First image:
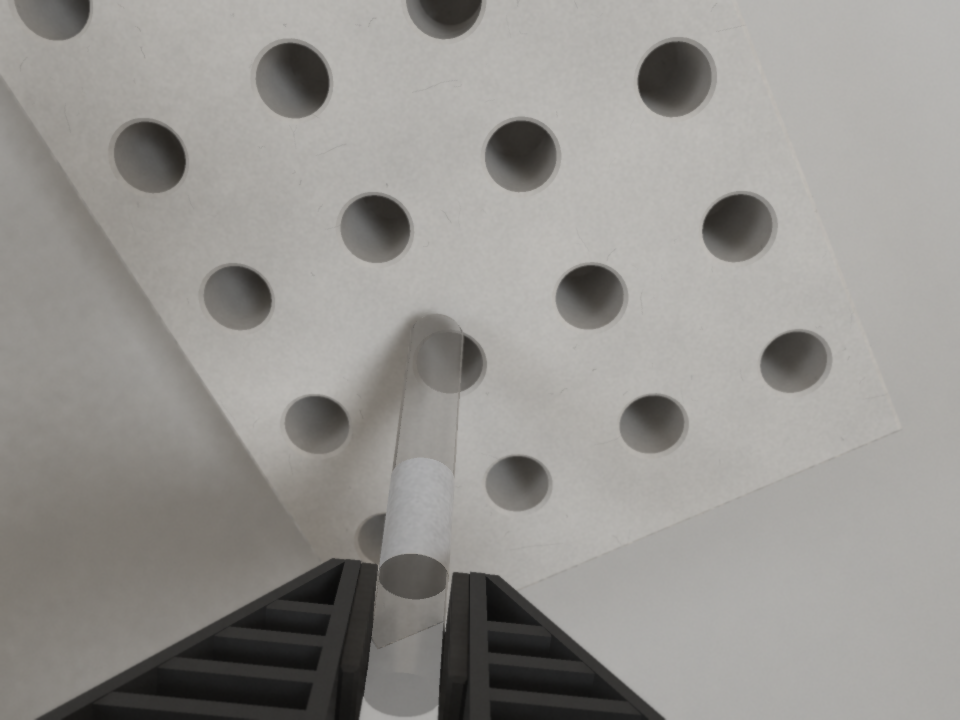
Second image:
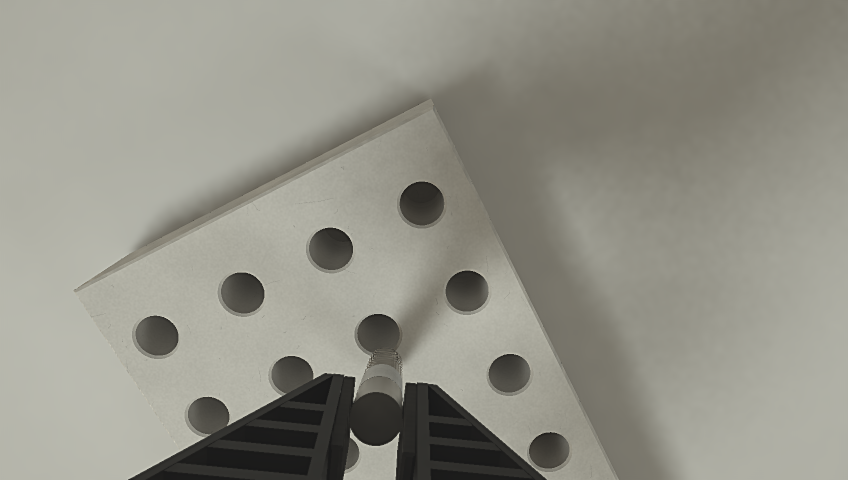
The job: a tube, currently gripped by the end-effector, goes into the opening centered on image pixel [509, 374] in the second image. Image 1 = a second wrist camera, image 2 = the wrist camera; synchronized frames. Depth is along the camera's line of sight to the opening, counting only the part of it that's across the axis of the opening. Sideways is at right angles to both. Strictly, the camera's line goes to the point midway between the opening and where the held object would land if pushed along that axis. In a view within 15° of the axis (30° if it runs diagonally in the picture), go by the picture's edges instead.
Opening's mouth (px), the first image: (236, 299)
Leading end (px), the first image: (437, 333)
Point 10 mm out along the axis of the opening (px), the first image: (223, 319)
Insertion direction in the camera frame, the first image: [0.00, -0.38, 0.93]
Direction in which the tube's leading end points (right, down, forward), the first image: [0.03, -0.63, 0.78]
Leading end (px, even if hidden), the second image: (385, 363)
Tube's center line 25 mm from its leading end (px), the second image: (383, 377)
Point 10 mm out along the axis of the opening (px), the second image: (514, 390)
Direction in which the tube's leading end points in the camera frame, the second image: [-0.03, 0.05, 1.00]
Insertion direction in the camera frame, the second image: [-0.01, -0.24, 0.97]
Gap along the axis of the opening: 3 mm
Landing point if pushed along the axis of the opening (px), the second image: (385, 358)
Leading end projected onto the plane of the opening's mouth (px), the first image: (437, 326)
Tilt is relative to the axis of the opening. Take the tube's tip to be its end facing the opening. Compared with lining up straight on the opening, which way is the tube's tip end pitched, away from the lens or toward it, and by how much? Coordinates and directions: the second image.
Away from the lens, 17°
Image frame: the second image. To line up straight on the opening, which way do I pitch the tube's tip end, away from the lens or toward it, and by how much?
Toward the lens, 17°
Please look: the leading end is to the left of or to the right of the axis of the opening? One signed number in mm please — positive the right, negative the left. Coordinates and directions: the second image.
-34
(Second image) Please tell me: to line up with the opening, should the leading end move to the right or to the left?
Right
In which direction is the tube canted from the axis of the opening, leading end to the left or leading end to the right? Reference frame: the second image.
Left
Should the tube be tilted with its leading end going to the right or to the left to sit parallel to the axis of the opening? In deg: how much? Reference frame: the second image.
Right, 3°
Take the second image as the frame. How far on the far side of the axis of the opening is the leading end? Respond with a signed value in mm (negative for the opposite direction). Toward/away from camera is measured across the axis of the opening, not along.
-9
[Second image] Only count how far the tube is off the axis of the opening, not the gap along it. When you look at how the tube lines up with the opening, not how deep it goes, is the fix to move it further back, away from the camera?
Yes
